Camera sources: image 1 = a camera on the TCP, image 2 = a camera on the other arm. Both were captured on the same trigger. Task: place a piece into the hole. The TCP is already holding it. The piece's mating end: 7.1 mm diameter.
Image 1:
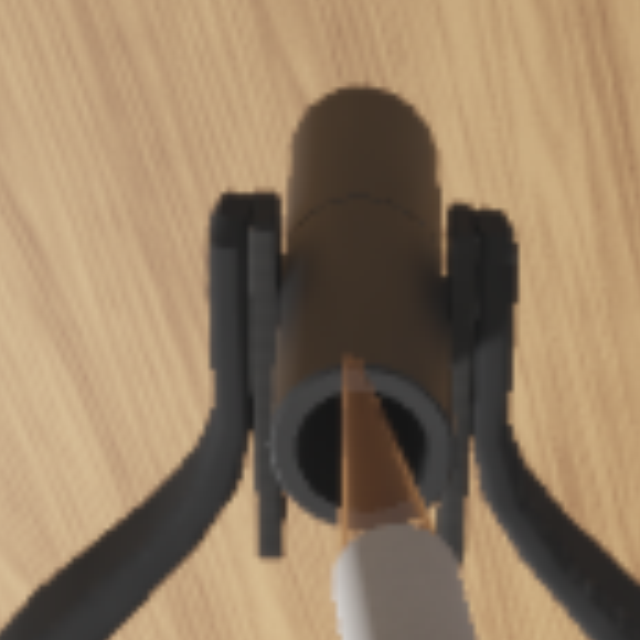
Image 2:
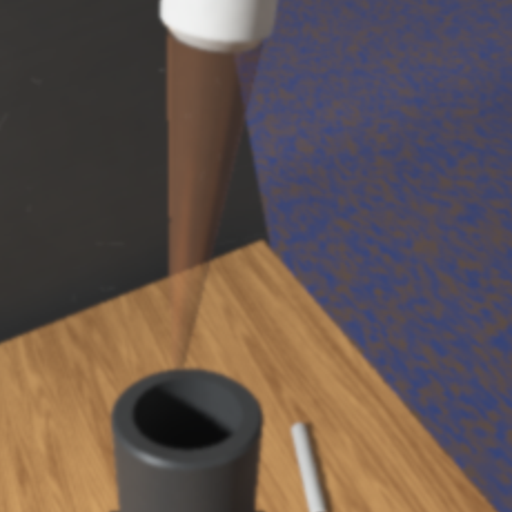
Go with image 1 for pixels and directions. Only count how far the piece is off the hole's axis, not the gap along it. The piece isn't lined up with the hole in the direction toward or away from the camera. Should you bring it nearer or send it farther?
Farther
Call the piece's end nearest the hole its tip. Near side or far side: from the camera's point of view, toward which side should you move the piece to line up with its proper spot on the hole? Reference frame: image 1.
Far side
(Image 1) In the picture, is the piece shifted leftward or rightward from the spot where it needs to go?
It's shifted leftward.
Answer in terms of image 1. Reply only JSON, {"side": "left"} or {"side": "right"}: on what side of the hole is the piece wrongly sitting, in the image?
{"side": "left"}
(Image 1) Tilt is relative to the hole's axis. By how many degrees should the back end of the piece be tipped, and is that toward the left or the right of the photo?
5.8°, toward the left.
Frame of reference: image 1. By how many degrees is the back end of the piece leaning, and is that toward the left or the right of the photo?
5.8°, toward the right.
